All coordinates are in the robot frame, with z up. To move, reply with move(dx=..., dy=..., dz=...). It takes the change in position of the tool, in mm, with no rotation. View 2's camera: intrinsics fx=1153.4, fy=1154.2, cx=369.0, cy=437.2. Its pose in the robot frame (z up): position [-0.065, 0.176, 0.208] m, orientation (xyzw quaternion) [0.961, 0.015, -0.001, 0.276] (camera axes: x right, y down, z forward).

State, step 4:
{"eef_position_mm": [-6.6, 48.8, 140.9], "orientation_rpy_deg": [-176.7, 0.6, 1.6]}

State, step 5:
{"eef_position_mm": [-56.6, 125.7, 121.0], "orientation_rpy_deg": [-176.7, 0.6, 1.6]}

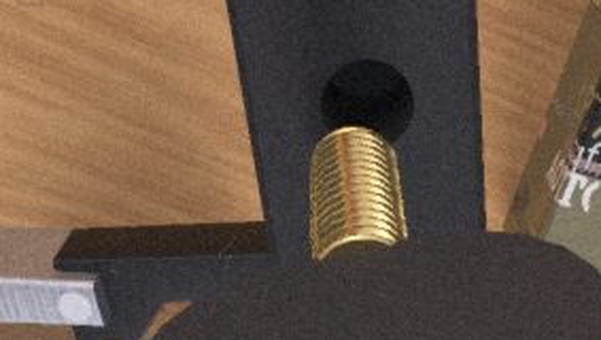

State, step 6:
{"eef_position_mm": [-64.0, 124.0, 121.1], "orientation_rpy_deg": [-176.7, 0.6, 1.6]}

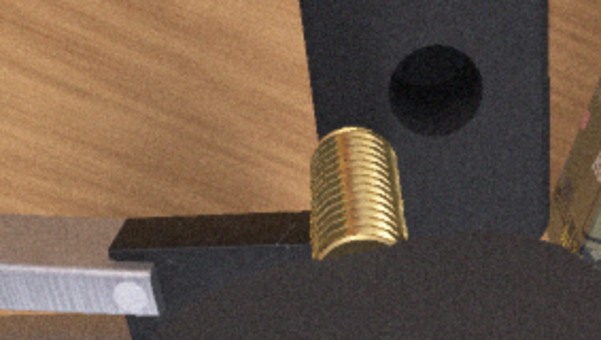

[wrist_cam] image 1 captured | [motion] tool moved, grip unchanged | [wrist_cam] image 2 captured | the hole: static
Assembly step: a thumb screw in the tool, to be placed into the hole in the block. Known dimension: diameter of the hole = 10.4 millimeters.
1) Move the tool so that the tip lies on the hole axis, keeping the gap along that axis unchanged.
move(dx=9.0, dy=7.5, dz=0.5)
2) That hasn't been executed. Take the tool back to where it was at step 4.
move(dx=57.4, dy=-75.2, dz=19.8)
